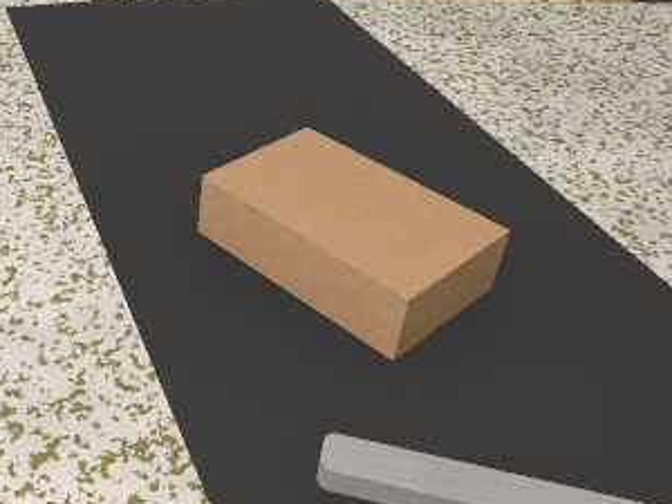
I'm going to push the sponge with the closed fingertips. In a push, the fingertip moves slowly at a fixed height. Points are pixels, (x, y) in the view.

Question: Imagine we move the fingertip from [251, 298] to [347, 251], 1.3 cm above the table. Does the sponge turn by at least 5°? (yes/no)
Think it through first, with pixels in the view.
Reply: In the view, it goes mostly right.
The center of mass is at [345, 230].
The push's line passes below the center of mass.
Pushing right, below the center of mass, turns it counterclockwise.
Answer: yes
